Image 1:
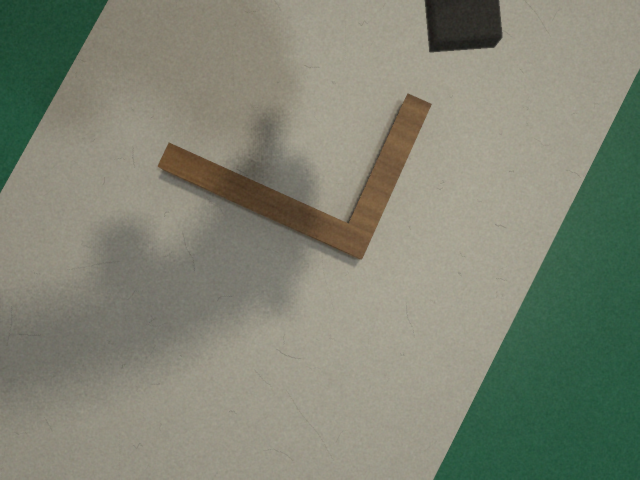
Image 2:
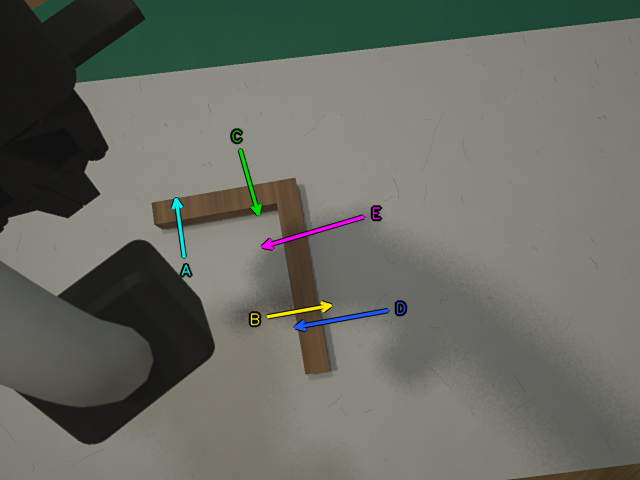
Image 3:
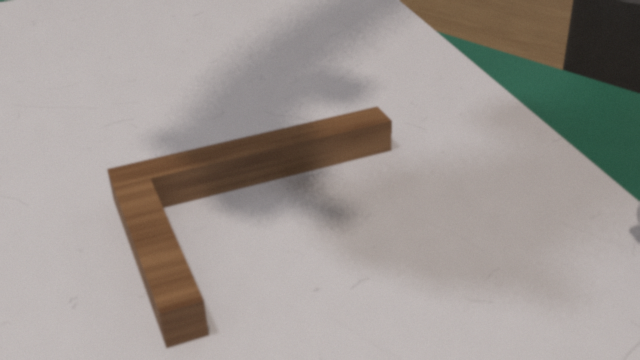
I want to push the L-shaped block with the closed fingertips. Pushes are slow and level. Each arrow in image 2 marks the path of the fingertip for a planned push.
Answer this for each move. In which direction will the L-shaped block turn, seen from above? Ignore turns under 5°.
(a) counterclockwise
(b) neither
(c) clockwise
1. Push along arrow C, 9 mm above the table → b
